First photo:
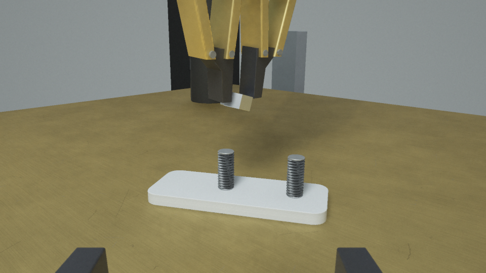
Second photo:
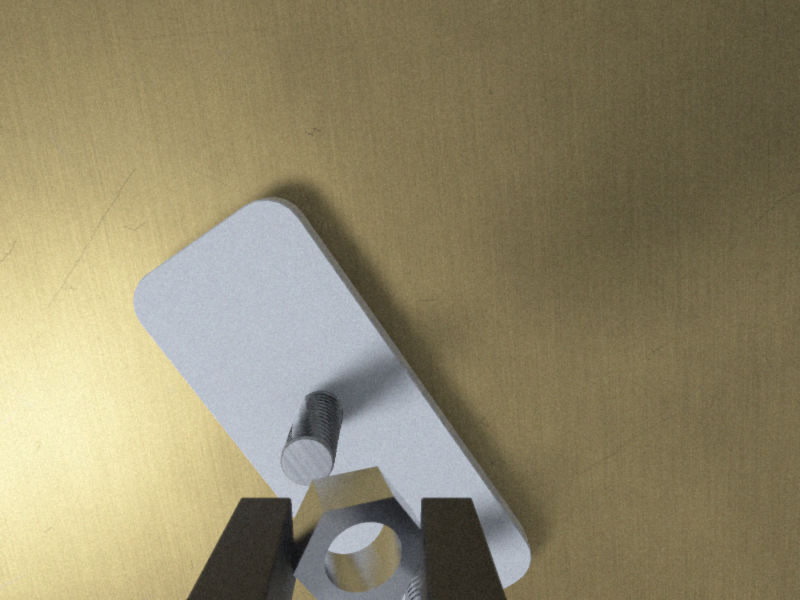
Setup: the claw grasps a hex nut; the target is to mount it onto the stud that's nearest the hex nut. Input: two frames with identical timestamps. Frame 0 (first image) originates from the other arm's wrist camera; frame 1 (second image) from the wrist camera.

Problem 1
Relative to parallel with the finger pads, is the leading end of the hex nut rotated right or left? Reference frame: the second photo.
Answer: left

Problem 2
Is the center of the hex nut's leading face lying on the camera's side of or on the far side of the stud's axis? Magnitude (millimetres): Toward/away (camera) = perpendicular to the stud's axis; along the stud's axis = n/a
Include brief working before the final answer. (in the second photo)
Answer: The second photo: leading end at (349, 521), stud at (306, 462)
The first photo: leading end at (234, 107), stud at (225, 150)
Let g be the gap along the axis, d the offset away from the second photo's camera, and s the offset to the right in the second photo
s ≈ 10.3 mm
In the second photo it looks 7.7 mm out along the axis: 0.48 g + 0.88 d - 0.07 s = 7.7
In the first photo it looks 30.5 mm out along the axis: 0.95 g - 0.27 d + 0.14 s = 30.5
Solving: g = 28.8 mm, d = -6.2 mm
Answer: camera's side, 6.2 mm

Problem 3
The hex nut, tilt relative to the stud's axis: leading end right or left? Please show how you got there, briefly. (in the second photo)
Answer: Leading end at (349, 521)
10 mm back along its center line: (363, 557)
If it were straight, that would be at (345, 557)
The difference has a component of 17.8 px right
At about 6.36 px/mm, that's 17.8 / 6.36 = 2.8 mm
Its back end leans asin(2.8 / 10) = 16° that way, so its leading end points left
Answer: left
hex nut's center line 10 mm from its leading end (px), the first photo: (237, 94)
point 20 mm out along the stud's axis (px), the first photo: (225, 123)
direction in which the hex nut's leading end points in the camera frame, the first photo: [-0.23, 0.97, 0.08]
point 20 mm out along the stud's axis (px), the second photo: (292, 513)
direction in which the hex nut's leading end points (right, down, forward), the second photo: [-0.28, -0.24, 0.93]
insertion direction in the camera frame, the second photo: [0.00, -0.24, 0.97]
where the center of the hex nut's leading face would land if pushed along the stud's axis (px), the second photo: (358, 446)
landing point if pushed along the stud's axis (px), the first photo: (234, 146)

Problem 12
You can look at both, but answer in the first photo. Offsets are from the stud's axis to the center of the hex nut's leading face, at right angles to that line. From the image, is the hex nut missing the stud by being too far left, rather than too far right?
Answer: No

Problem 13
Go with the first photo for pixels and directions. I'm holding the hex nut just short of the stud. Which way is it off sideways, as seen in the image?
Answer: Right.

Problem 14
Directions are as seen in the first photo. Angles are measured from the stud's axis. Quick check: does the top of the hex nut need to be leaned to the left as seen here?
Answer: Yes.
